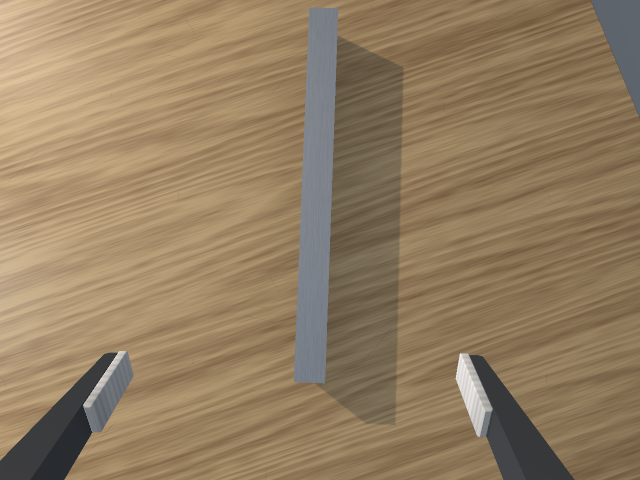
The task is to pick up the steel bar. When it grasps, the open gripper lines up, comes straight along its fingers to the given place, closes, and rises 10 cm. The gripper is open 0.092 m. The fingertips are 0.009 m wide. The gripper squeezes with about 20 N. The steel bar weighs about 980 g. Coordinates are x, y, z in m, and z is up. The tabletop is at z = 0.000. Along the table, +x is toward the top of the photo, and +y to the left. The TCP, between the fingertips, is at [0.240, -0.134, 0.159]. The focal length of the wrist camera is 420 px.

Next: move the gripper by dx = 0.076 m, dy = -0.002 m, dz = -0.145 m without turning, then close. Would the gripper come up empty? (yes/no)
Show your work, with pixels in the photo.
Open fingertips: [244, 194] and [388, 194]
Their height above the table: 0.014 m
Way in: clear.
The fingers overlap it by 0.021 m from their tips.
Width at the pads: 0.018 m
Once gripped, the pads press on it head-on.
Weight: about 980 g
Center of mass: [317, 193]
The pads can hold that.
Answer: no

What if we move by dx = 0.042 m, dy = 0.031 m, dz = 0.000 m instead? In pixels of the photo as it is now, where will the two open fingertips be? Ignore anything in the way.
[32, 215] and [346, 215]

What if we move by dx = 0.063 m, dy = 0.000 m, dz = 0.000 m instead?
[139, 145] and [451, 144]

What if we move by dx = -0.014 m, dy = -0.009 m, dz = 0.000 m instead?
[160, 415] and [490, 419]
